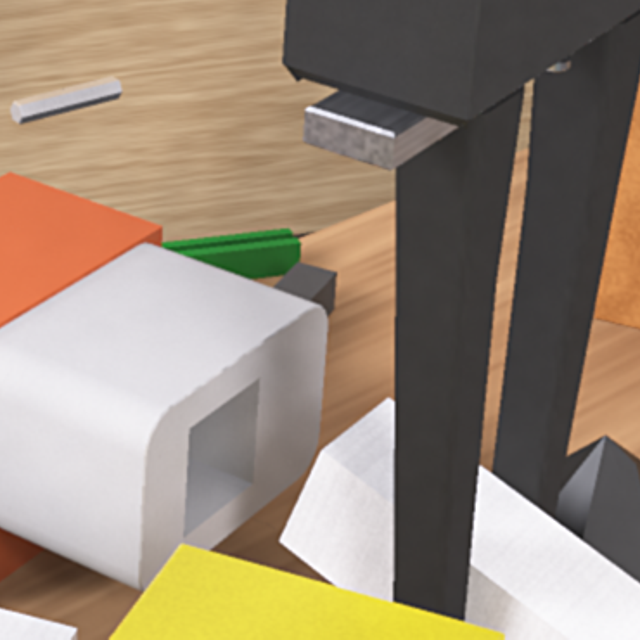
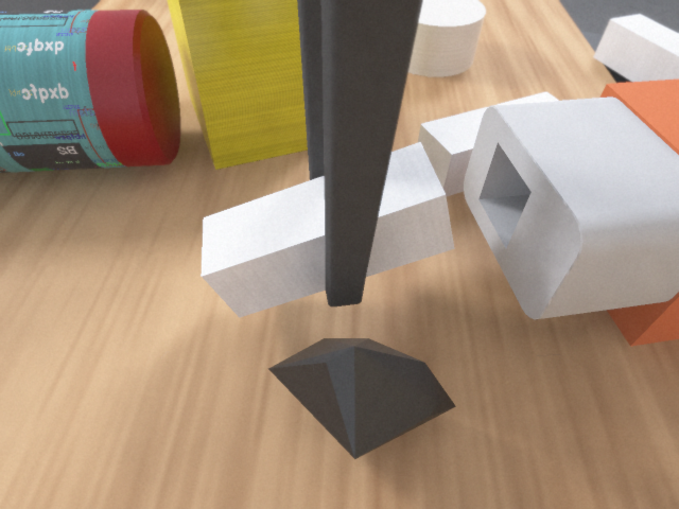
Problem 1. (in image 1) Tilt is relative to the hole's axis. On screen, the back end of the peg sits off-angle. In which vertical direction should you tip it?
Up

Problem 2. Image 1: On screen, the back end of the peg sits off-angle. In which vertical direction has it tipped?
Down

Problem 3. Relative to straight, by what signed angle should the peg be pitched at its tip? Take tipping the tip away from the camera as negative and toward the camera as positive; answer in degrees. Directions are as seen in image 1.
-10.9°

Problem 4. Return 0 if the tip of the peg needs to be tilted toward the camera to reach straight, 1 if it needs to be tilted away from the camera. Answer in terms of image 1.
1

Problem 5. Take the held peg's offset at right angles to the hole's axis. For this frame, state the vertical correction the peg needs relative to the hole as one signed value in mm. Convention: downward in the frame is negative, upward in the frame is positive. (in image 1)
-5.8 mm

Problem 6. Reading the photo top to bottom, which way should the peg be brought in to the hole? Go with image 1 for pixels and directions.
Toward the bottom
